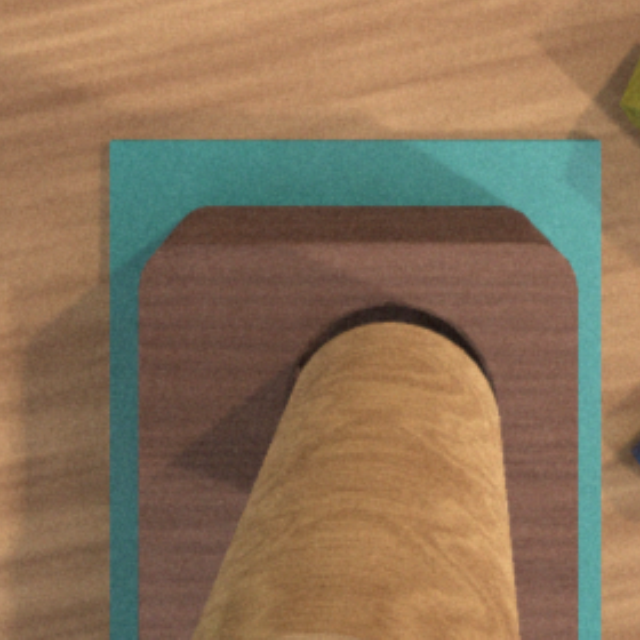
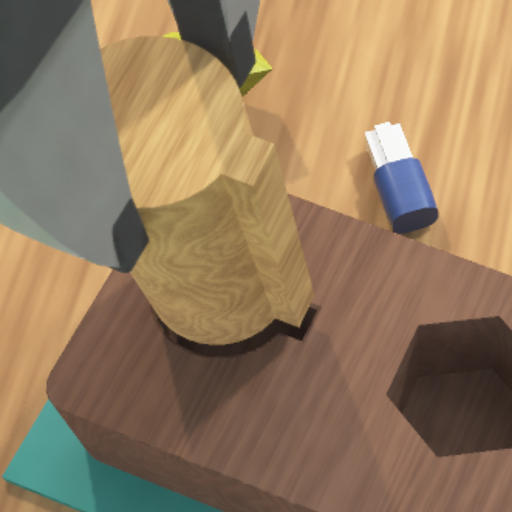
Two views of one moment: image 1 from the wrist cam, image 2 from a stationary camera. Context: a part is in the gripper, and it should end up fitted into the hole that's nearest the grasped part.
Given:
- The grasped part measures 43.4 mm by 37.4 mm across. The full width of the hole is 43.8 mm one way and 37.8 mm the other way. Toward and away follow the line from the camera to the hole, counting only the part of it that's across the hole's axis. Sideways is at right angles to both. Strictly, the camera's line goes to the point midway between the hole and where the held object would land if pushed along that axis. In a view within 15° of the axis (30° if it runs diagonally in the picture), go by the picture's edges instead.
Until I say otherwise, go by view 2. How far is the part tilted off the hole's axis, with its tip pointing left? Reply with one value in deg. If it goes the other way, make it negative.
-3
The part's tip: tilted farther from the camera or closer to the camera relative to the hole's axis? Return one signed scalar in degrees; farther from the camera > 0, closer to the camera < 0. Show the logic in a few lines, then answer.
If it were straight, the part would be seen about 30° from end-on
It's seen about 23° from end-on
Its tail end leans 30 - 23 = 7° closer to the camera, so its tip points farther from the camera
=> 7
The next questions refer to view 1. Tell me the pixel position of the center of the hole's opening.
[390, 408]
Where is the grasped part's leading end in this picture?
[393, 427]
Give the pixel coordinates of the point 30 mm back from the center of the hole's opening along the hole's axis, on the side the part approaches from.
[399, 485]
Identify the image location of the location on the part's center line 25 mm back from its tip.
[382, 500]
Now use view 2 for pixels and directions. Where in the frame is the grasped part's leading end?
[219, 276]
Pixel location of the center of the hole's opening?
[224, 291]
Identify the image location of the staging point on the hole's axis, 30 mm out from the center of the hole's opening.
[206, 234]
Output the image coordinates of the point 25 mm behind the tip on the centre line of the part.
[202, 238]
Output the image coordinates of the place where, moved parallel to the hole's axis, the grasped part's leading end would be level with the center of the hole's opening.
[224, 291]
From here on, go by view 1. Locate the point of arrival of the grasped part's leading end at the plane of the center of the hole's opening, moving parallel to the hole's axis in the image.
[390, 408]
